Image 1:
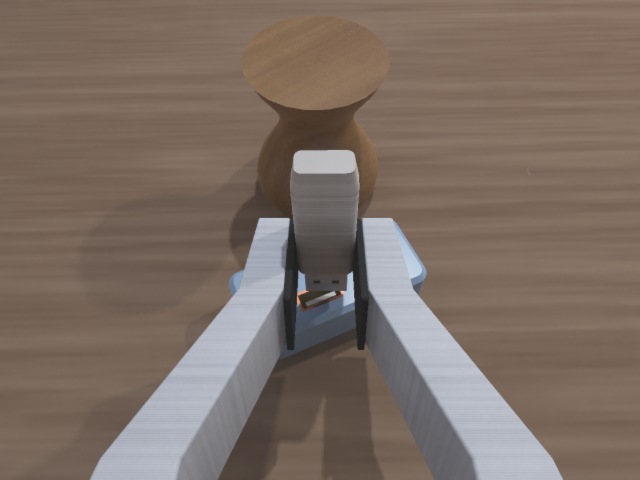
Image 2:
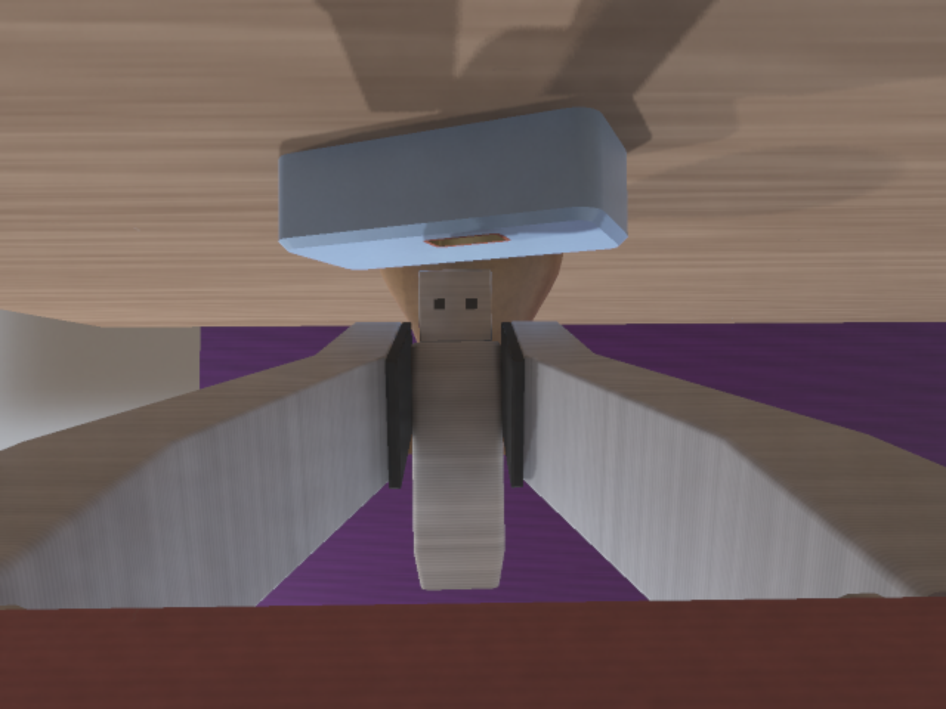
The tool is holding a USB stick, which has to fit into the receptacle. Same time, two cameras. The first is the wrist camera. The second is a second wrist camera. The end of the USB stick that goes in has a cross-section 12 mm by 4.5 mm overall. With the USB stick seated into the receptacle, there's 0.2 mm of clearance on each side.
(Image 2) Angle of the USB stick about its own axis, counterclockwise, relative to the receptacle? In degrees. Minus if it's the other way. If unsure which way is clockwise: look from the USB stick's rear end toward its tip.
-24.0
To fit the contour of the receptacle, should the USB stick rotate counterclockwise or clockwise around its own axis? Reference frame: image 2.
counterclockwise
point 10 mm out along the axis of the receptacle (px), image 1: (319, 279)
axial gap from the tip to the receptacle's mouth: 5 mm
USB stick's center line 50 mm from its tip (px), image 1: (324, 168)
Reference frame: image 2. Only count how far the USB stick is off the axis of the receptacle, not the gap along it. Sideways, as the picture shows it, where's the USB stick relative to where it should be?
Too far left
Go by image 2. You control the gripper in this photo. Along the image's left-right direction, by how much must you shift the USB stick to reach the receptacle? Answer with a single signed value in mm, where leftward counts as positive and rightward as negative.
-2 mm
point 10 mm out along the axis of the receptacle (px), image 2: (467, 299)
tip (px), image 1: (326, 284)
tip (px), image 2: (454, 271)
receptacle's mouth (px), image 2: (466, 240)
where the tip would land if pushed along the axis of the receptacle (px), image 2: (454, 241)
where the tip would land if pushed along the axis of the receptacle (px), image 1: (326, 292)
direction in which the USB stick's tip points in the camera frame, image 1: [0.01, 0.56, 0.83]
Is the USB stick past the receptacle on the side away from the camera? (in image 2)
Yes
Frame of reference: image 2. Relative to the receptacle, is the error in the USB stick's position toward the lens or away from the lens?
Away from the lens
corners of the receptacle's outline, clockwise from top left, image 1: (297, 295), (334, 280), (341, 294), (303, 309)
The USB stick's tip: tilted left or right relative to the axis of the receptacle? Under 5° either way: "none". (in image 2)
none
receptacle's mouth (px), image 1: (319, 295)
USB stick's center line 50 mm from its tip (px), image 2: (459, 571)
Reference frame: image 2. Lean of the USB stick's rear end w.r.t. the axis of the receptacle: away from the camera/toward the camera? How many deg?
away, 1.1°
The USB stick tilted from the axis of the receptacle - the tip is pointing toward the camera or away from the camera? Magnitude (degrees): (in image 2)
toward, 1.1°
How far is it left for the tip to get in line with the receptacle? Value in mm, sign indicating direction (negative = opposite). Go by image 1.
+2
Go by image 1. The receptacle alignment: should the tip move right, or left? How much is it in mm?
left, 2 mm
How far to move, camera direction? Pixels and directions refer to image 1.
1 mm toward the camera.
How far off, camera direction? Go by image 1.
1 mm too far from the camera.
